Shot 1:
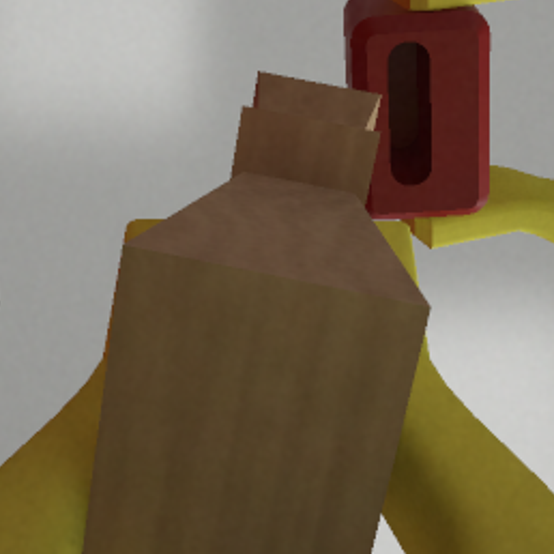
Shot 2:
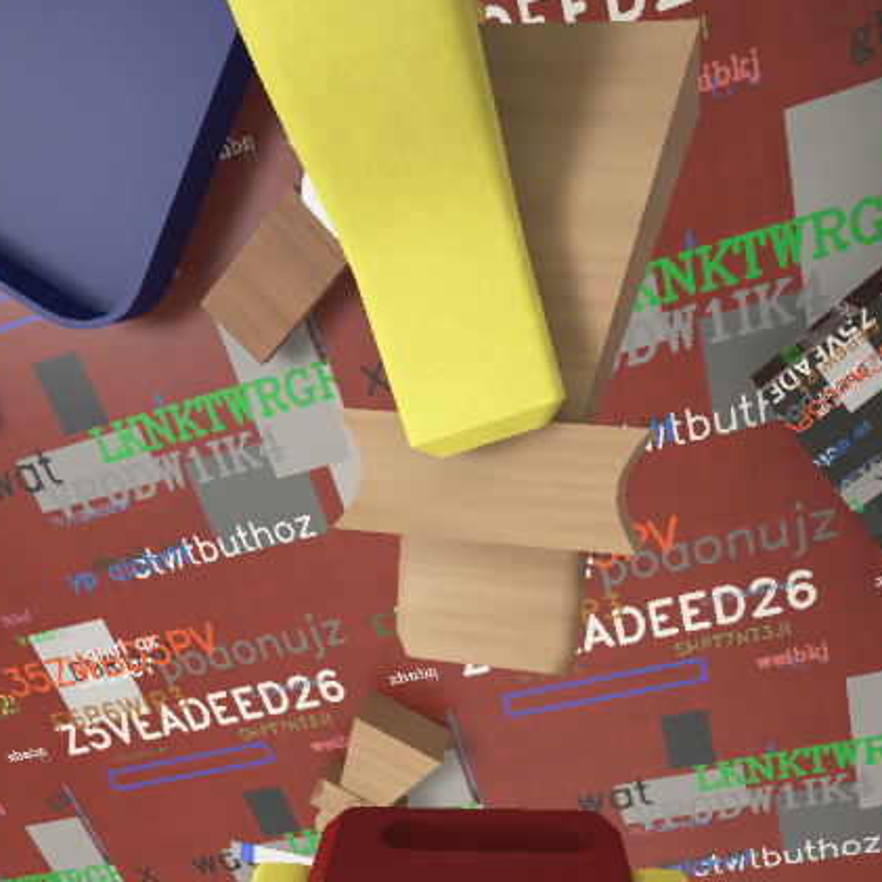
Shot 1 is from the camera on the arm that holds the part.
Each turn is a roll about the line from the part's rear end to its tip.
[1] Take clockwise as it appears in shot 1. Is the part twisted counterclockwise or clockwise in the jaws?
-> Clockwise
